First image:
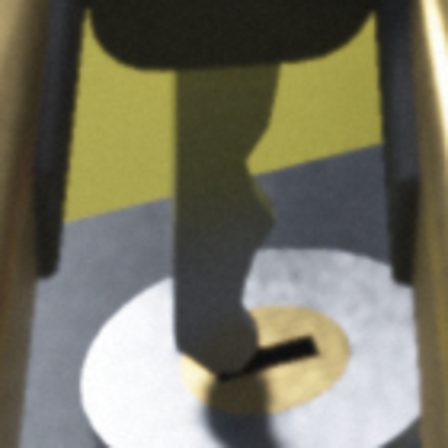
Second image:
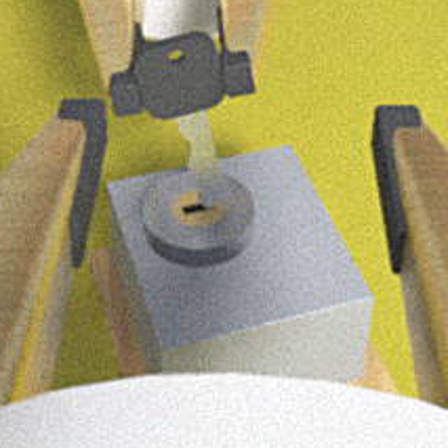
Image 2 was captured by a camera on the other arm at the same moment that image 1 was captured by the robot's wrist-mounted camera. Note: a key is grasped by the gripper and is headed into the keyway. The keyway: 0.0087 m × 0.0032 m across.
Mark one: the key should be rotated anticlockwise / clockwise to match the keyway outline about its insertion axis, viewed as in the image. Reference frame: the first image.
anticlockwise
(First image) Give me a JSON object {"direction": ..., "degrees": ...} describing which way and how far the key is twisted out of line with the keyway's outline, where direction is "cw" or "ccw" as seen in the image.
{"direction": "cw", "degrees": 5.4}
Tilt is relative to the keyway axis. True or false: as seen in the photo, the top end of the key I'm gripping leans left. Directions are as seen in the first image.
False
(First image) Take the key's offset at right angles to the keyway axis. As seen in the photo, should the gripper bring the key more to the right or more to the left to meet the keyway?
It should bring it more to the right.
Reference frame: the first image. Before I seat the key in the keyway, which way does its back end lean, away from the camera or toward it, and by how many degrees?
Toward the camera, by 6.9 degrees.
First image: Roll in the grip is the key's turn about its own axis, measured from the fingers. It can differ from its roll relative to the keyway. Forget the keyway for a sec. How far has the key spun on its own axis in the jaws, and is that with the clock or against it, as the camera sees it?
8.7 degrees against the clock
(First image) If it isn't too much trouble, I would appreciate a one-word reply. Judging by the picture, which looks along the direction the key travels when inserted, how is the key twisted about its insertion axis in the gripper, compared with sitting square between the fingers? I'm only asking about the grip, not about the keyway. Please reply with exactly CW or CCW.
CCW
